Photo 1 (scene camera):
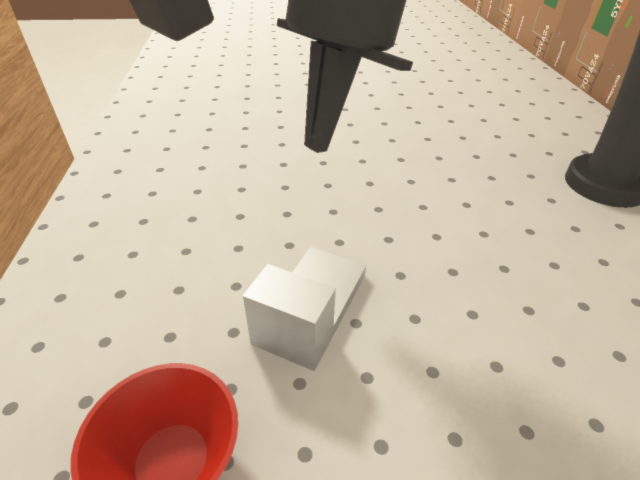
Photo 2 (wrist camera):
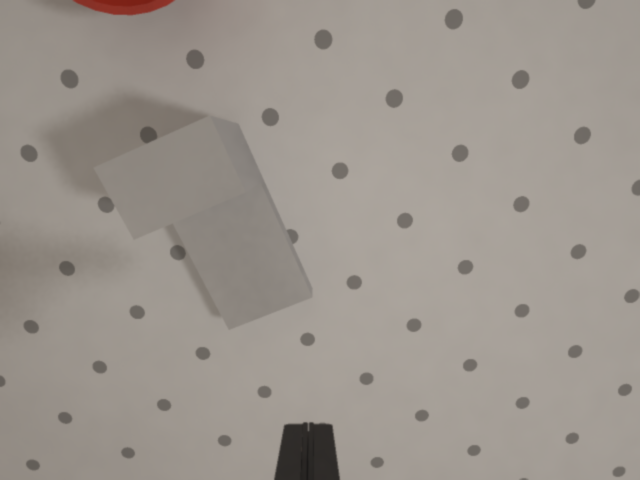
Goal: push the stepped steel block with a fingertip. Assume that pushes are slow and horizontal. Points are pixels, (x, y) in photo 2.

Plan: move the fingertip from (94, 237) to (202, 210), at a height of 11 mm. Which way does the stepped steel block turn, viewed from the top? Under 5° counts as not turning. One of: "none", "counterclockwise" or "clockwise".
none
